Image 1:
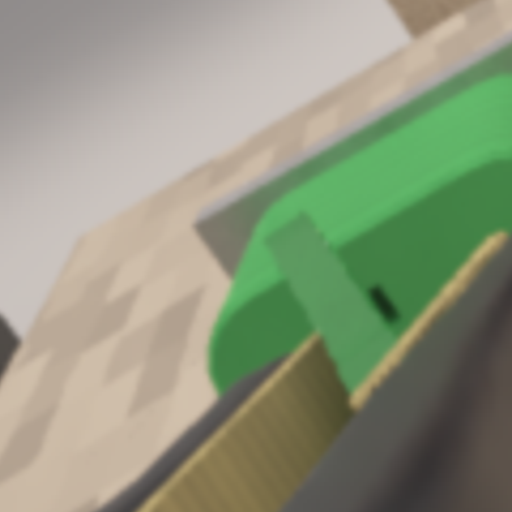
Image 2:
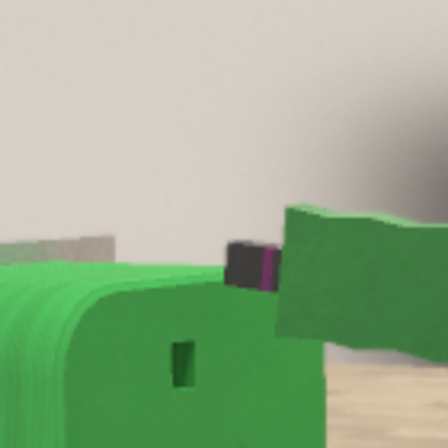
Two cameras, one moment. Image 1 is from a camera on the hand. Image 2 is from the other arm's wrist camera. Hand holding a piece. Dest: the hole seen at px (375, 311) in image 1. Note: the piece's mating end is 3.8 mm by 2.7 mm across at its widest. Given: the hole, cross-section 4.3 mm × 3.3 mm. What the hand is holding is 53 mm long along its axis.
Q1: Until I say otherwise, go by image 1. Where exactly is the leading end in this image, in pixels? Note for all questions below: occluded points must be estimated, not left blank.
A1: (308, 255)
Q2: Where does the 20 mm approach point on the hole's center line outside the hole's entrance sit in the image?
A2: (356, 397)
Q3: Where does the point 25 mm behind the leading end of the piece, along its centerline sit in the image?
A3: (367, 347)
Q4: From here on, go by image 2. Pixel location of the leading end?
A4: (231, 262)
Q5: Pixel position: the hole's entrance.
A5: (183, 365)
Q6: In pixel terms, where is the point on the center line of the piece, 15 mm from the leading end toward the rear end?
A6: (392, 284)
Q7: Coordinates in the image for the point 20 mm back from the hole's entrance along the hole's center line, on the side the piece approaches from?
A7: (365, 377)
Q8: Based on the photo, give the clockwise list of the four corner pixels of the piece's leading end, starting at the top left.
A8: (226, 241), (239, 238), (235, 281), (223, 285)
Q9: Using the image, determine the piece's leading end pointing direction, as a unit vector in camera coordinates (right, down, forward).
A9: [-0.92, -0.16, 0.37]
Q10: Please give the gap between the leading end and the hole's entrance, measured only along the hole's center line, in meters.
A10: 0.0062 m
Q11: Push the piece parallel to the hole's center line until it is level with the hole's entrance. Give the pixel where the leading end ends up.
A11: (176, 260)
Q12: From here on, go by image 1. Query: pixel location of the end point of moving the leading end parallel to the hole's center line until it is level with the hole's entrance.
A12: (315, 233)
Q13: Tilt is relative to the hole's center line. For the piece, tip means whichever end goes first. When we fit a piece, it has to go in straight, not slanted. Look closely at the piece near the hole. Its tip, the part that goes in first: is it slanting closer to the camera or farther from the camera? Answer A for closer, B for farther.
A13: B
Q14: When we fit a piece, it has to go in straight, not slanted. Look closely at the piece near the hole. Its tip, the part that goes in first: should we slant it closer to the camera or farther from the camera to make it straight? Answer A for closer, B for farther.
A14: A
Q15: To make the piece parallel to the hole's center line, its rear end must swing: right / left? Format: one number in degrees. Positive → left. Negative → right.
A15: 15
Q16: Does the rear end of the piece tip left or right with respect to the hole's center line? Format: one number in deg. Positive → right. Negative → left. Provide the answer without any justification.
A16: 15
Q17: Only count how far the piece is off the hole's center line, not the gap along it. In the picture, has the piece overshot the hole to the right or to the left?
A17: It has overshot to the left.
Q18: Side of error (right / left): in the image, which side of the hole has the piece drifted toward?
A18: Left
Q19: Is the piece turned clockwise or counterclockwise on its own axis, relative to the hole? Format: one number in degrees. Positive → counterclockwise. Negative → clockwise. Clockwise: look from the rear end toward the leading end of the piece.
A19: 1
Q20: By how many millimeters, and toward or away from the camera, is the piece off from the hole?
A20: 6.2 mm toward the camera.
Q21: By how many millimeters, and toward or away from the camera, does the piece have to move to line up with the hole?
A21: 6.2 mm away from the camera.
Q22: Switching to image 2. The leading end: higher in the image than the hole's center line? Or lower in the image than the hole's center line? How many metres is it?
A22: higher, 0.0093 m
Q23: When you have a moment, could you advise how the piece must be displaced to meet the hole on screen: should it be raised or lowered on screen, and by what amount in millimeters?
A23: Lowered, 9.3 mm
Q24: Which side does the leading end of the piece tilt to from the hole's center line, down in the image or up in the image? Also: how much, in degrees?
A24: up, 6 degrees
